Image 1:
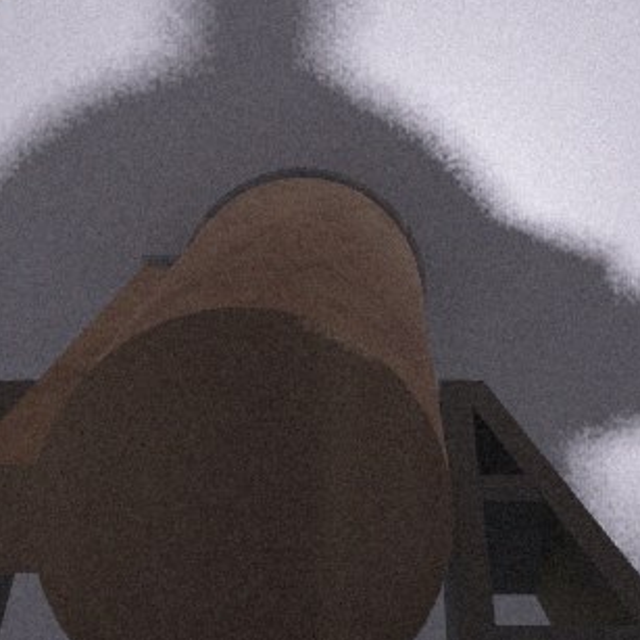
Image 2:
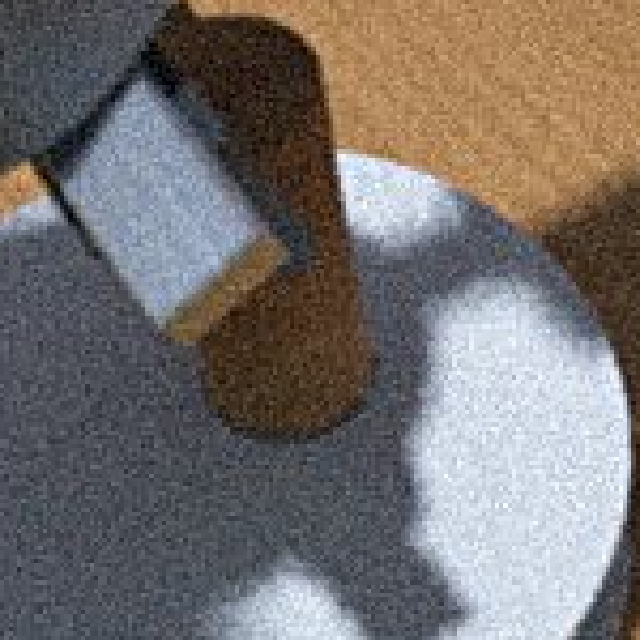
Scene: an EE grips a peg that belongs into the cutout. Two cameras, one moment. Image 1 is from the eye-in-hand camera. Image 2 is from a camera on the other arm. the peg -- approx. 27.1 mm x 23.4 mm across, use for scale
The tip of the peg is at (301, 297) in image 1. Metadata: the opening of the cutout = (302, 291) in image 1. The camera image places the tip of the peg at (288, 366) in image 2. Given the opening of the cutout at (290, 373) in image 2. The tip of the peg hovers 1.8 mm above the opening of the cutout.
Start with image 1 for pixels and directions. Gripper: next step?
It's lined up and straight, so push it straight in.
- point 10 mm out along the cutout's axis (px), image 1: (296, 315)
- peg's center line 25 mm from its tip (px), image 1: (282, 366)
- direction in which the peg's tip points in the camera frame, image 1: [0.00, -0.03, 1.00]
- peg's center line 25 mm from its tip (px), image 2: (262, 254)
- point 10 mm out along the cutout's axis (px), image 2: (280, 330)
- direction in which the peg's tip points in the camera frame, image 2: [0.01, 0.53, 0.85]
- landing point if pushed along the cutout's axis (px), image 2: (289, 373)
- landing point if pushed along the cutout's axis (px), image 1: (302, 293)
